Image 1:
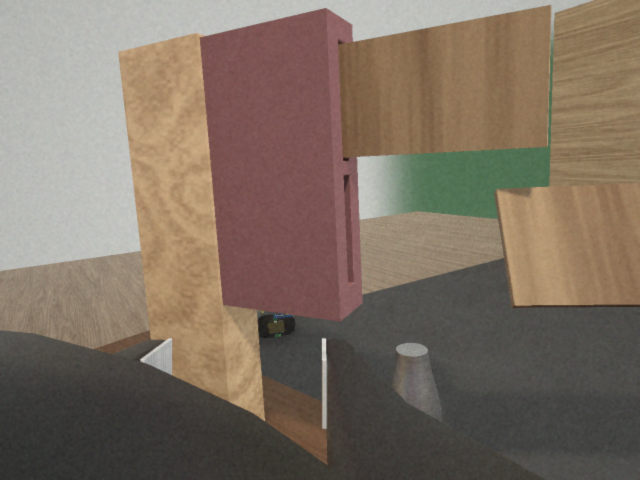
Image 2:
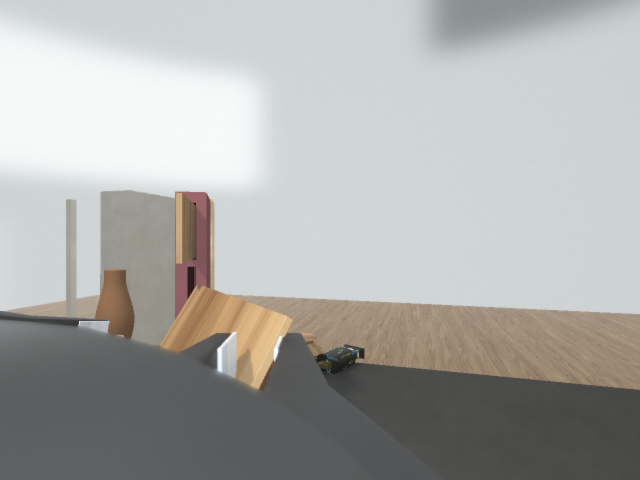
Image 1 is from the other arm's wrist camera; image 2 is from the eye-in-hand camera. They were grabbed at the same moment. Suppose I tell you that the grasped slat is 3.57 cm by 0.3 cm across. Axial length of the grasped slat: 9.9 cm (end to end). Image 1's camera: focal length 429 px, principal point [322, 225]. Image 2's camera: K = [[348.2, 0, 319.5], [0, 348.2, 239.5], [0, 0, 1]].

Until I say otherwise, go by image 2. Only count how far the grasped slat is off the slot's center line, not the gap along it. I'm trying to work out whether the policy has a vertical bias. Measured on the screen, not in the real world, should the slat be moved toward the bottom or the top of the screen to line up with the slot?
Top

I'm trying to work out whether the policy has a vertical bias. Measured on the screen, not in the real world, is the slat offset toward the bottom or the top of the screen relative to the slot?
Bottom

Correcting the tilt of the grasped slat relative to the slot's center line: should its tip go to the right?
Yes

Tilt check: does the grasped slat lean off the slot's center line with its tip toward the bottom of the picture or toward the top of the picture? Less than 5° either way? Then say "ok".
ok

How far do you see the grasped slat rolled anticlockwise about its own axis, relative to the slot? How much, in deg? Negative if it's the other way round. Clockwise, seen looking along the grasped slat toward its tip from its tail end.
-32

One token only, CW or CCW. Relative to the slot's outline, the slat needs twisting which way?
CCW

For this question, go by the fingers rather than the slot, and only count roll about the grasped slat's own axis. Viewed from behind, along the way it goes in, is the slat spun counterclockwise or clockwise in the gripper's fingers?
clockwise
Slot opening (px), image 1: [349, 230]
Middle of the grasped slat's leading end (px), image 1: [503, 245]
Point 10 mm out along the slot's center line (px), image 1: [377, 231]
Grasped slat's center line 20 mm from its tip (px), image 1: [576, 243]
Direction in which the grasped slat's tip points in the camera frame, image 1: [-0.99, 0.03, 0.13]
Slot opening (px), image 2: [191, 295]
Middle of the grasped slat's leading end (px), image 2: [181, 314]
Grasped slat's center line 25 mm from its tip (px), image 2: [194, 324]
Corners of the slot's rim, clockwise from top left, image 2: [187, 267], [196, 266], [196, 323], [187, 324]
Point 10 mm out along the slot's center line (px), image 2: [190, 297]
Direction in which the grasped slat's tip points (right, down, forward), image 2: [-0.57, 0.00, 0.82]
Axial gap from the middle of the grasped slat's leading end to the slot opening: 48.8 mm
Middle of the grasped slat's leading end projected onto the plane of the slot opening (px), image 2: [191, 299]
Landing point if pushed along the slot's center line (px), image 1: [349, 239]

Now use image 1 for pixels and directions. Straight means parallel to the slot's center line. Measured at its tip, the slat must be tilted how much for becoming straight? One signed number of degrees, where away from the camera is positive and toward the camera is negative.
+20°

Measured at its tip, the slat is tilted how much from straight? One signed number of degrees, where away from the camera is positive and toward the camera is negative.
-20°
